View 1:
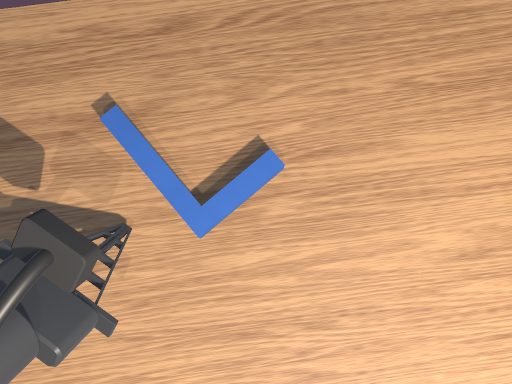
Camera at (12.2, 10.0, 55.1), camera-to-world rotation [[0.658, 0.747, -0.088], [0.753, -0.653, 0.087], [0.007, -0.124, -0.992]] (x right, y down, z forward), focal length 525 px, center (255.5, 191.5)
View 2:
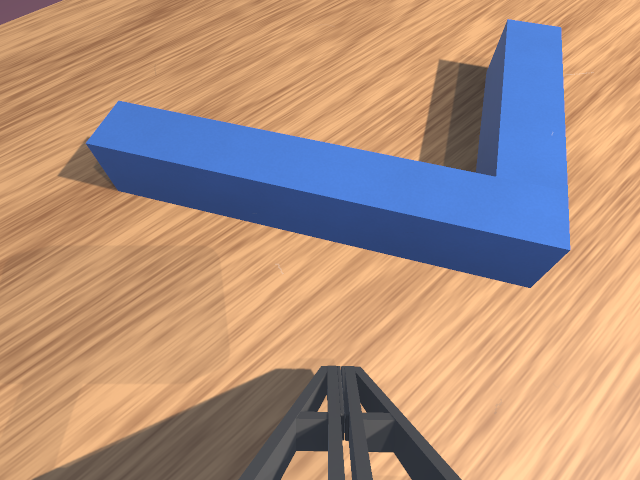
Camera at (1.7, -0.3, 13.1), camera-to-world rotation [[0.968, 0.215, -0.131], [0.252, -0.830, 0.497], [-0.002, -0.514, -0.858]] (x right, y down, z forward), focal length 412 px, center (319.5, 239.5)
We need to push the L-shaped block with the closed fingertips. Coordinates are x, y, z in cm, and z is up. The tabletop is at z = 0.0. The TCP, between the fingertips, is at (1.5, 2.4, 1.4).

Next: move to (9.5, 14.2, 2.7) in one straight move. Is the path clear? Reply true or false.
false
